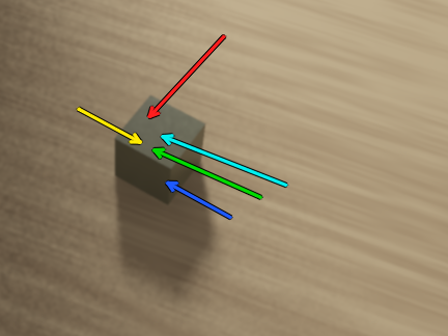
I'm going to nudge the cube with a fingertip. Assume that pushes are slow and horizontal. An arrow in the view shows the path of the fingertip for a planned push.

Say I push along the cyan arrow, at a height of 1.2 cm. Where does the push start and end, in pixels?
From [286, 185] to [163, 136]

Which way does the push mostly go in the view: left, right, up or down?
left

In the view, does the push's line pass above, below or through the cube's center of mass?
Above it

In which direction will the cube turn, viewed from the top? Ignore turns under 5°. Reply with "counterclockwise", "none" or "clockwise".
counterclockwise
